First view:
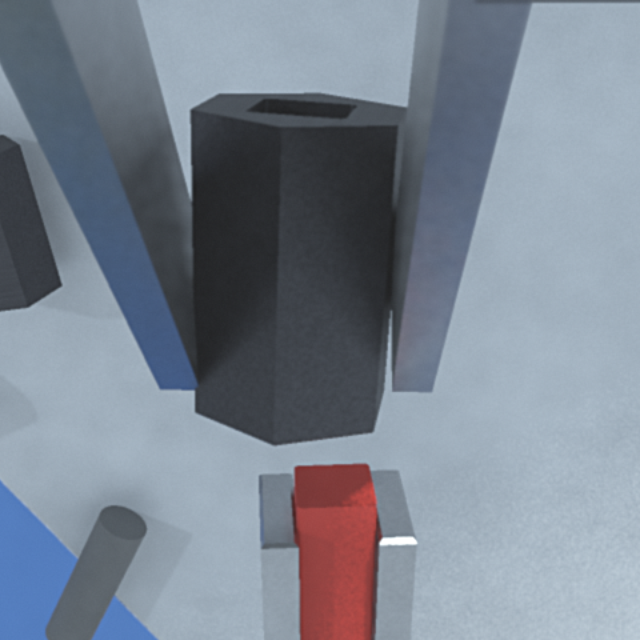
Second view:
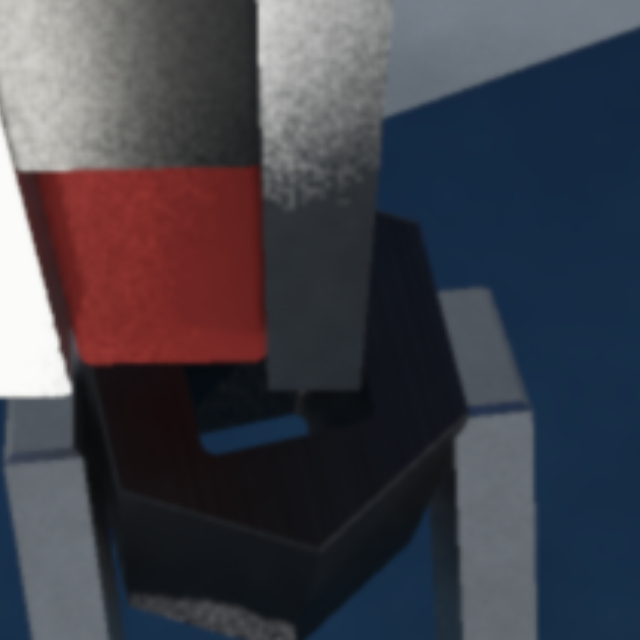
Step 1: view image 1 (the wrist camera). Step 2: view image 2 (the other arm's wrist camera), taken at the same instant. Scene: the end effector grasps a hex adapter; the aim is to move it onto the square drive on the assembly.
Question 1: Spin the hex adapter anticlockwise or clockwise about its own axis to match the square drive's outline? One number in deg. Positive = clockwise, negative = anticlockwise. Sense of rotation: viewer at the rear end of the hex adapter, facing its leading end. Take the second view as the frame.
-13
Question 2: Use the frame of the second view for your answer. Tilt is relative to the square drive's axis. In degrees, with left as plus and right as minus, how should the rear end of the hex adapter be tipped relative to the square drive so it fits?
-3°
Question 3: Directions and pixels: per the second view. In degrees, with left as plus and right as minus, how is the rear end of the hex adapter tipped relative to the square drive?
+3°
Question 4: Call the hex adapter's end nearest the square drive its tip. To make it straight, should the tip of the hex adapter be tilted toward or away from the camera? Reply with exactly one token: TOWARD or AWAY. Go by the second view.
AWAY
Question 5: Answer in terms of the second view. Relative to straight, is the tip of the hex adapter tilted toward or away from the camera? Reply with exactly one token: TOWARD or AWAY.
TOWARD
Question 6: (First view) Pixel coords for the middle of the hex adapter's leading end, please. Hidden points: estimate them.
(292,402)
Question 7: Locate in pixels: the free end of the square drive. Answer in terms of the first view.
(334,485)
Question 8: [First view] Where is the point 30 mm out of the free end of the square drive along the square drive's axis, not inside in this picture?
(336,313)
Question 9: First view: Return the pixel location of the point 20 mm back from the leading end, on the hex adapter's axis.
(297,276)
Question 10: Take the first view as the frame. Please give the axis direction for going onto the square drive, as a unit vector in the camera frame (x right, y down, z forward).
[-0.01, 0.84, 0.54]
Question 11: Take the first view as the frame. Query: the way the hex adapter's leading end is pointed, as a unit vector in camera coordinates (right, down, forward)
[-0.05, 0.88, 0.48]
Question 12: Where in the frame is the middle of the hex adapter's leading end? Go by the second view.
(270,354)
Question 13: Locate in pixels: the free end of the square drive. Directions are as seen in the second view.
(172,274)
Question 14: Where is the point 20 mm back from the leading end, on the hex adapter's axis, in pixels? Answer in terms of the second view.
(260,427)
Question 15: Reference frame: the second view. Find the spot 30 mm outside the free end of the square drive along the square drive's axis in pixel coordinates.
(190,424)
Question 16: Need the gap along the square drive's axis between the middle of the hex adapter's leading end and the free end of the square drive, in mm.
15.3
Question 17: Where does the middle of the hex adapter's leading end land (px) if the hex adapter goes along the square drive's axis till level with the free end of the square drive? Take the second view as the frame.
(269,271)
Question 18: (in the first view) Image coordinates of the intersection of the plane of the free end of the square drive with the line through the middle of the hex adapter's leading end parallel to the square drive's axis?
(294,486)
